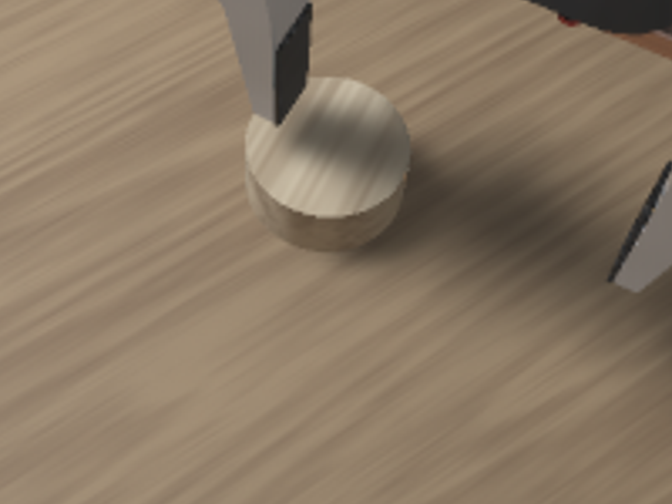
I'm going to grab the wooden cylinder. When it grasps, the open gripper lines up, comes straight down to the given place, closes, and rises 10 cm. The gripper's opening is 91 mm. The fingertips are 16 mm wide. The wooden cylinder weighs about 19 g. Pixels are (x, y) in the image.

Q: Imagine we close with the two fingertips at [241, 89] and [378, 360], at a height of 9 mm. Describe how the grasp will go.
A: It's held firmly, and lifts cleanly.
